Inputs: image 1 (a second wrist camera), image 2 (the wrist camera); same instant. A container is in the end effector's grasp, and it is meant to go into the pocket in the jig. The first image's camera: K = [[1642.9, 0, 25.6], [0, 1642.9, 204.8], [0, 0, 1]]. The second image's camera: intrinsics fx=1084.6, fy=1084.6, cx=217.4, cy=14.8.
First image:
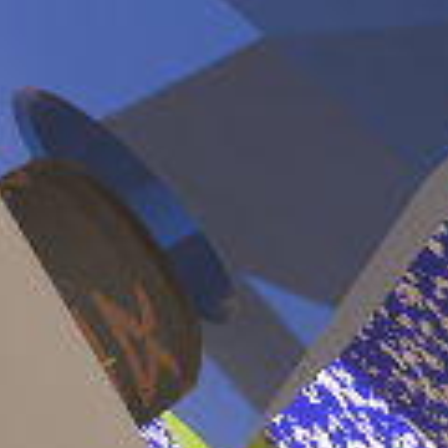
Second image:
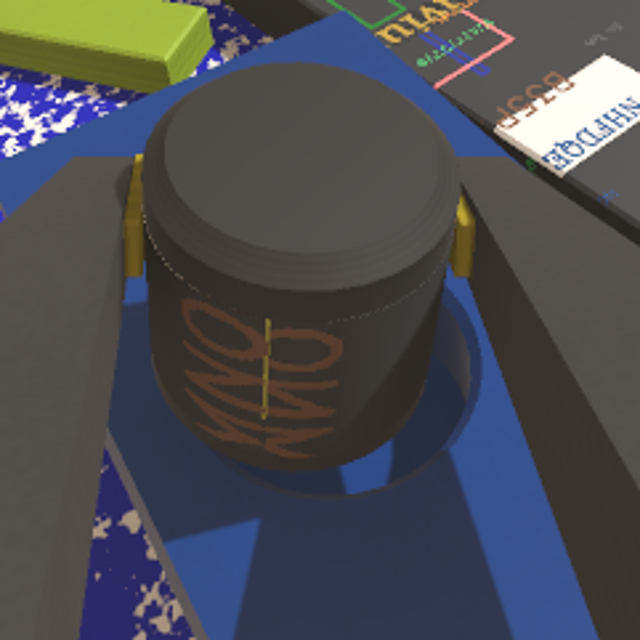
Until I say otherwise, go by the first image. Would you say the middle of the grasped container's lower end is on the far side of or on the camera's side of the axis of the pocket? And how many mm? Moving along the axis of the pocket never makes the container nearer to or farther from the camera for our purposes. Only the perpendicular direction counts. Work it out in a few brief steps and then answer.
The first image: leading end at [125, 263], pocket at [121, 207]
The second image: leading end at [288, 356], pocket at [328, 358]
Let g be the gap along the axis, d the offset away from the first image's camera, and s the offset downward in the first image
s ≈ 4.3 mm
In the first image it looks 3.4 mm out along the axis: 0.96 g + 0.28 d = 3.4
In the second image it looks 0.7 mm out along the axis: 0.59 g + 0.79 d - 0.18 s = 0.7
Solving: g = 3.8 mm, d = -1.0 mm
=> camera's side, 1.0 mm
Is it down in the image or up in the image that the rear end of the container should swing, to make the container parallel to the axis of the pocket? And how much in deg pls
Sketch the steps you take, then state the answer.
Leading end at [125, 263]
10 mm back along its center line: [43, 320]
If it were straight, that would be at [52, 333]
The difference has a component of 15.5 px up in the image
At about 10.49 px/mm, that's 15.5 / 10.49 = 1.5 mm
Its rear end leans asin(1.5 / 10) = 9° that way, so its leading end points down in the image
=> down, 9°
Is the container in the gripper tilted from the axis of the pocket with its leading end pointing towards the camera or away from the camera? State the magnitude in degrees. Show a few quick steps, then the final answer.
If it were straight, the container would be seen about 75° from end-on
It's seen about 73° from end-on
Its rear end leans 75 - 73 = 2° towards the camera, so its leading end points away from the camera
=> away, 2°
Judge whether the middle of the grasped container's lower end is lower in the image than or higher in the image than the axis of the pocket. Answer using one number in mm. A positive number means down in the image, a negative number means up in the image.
4.3
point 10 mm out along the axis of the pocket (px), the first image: [48, 275]
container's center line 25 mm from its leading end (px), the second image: [299, 177]
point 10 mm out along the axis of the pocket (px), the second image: [319, 295]
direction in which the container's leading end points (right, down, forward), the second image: [0.00, 0.81, 0.59]
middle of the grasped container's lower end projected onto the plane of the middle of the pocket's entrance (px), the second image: [292, 379]
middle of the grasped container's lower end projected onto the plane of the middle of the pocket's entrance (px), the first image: [153, 237]
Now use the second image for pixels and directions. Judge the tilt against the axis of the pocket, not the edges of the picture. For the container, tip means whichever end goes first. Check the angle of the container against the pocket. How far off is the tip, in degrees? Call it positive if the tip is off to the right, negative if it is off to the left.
-9°
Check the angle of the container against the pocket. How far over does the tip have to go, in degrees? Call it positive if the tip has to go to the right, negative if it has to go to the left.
+9°
